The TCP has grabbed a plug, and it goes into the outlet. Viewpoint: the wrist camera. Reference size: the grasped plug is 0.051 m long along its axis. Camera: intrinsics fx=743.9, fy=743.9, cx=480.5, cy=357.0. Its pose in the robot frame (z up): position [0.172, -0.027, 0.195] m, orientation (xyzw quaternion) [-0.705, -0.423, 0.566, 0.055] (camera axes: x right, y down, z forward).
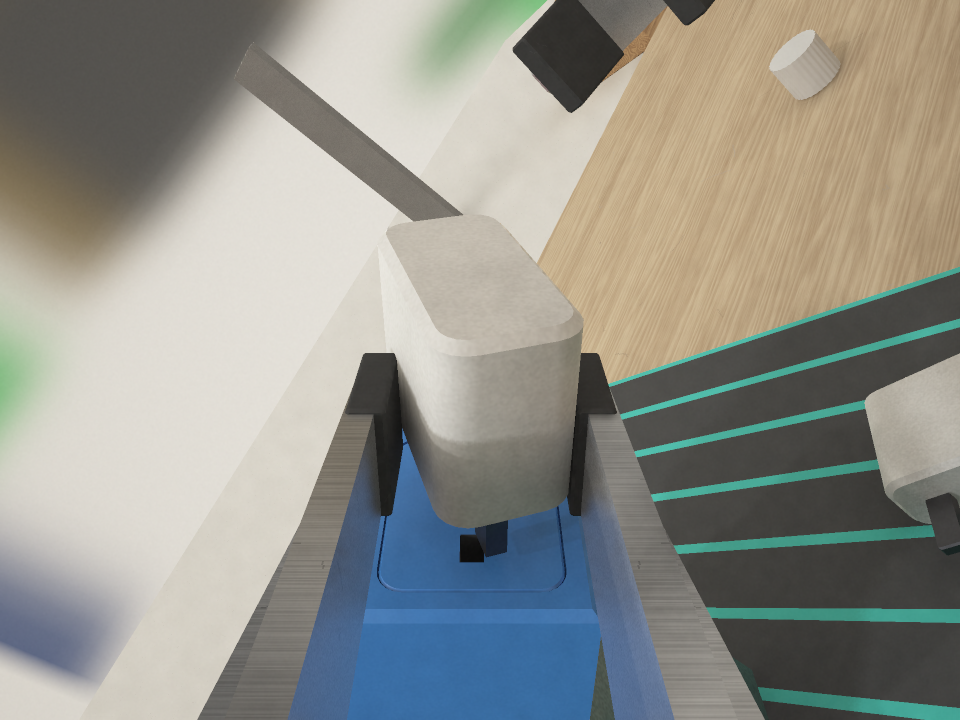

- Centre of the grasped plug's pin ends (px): (472, 503)
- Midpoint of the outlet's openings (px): (472, 506)
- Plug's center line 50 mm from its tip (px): (470, 272)
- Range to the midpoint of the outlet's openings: 15.0 cm
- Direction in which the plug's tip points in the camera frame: [0.00, 0.83, 0.55]
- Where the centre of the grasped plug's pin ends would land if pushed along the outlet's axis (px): (472, 511)
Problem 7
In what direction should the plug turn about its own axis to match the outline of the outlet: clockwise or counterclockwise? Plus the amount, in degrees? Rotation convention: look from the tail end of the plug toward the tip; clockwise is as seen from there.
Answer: Clockwise, 18.3°
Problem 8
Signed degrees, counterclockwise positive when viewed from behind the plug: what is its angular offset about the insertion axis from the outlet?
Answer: +18.3
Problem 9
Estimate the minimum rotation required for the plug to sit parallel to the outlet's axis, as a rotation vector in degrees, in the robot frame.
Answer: [0, -1, 1]
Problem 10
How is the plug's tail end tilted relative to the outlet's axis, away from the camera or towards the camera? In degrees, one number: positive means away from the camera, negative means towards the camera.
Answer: -1.4
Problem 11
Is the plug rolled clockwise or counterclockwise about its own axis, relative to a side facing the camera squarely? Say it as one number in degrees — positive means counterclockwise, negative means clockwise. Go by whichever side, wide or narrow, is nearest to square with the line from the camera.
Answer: 17.4
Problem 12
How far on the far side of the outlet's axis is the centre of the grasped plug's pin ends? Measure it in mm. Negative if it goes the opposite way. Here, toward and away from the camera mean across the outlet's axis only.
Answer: -1.4
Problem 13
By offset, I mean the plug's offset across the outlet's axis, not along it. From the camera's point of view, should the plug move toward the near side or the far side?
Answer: Toward the far side.
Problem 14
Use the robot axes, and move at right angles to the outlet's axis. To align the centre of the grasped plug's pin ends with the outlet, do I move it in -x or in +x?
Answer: -x
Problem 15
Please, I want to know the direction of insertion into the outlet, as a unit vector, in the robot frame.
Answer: [0.00, -0.75, -0.66]
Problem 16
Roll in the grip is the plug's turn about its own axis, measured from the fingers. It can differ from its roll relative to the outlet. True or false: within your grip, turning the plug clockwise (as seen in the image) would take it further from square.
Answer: False
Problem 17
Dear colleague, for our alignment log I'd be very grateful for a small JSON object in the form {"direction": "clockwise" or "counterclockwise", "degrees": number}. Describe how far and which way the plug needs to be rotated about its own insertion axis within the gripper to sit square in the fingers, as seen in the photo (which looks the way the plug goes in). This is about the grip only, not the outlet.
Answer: {"direction": "clockwise", "degrees": 18.3}
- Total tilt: 1.4°
